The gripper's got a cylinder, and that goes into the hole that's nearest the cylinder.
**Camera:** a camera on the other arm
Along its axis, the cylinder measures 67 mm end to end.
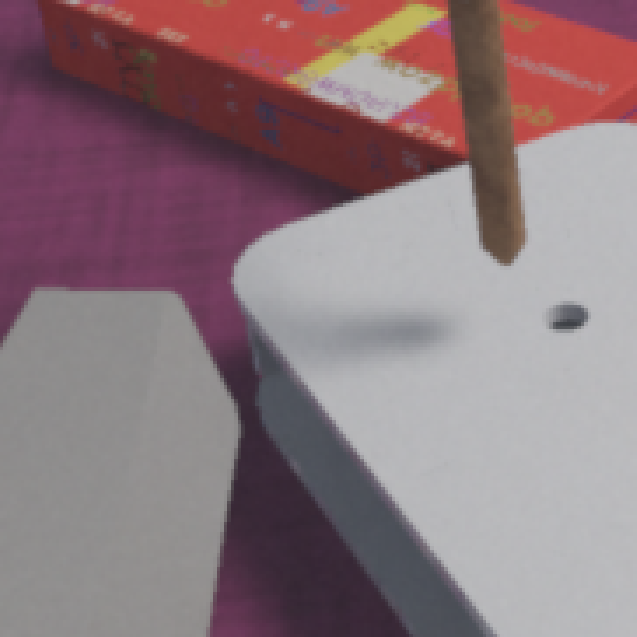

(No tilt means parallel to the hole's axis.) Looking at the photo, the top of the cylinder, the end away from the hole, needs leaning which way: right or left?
right
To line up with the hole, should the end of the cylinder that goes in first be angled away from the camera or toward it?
toward
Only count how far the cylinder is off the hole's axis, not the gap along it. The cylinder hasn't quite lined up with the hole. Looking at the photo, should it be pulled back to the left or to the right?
It should be pulled back to the right.
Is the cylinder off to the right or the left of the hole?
It's off to the left.
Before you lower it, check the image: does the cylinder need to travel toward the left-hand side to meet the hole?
No
